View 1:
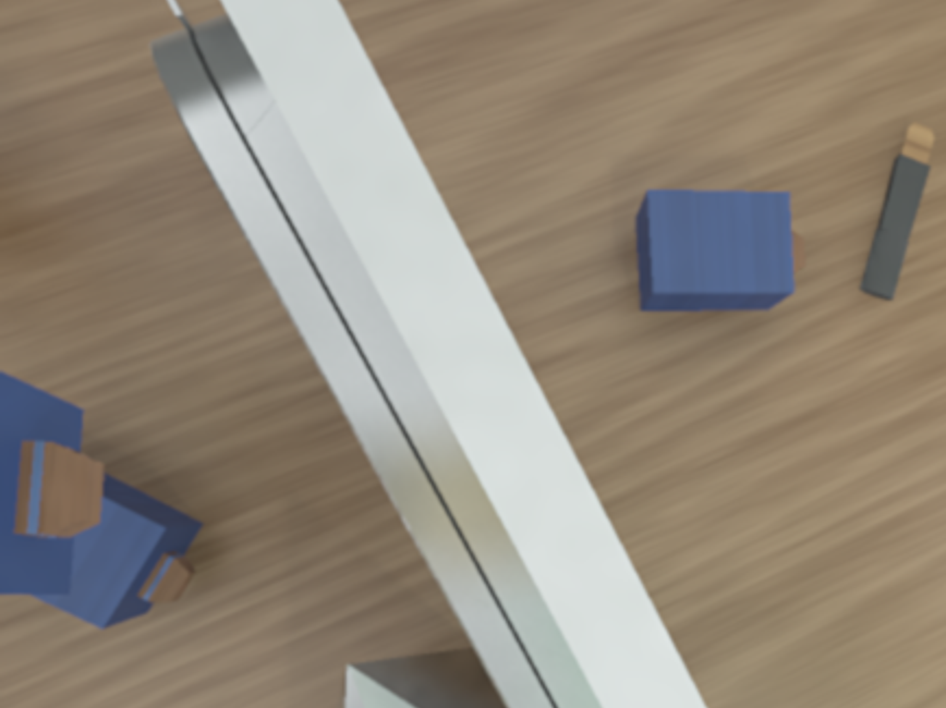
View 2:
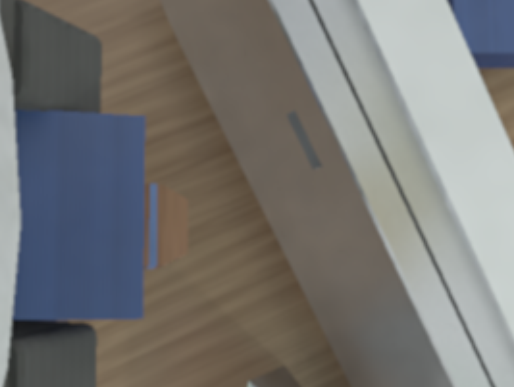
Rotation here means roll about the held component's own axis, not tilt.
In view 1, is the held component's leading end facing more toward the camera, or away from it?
toward
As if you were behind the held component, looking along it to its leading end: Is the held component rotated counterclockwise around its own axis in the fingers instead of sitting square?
yes
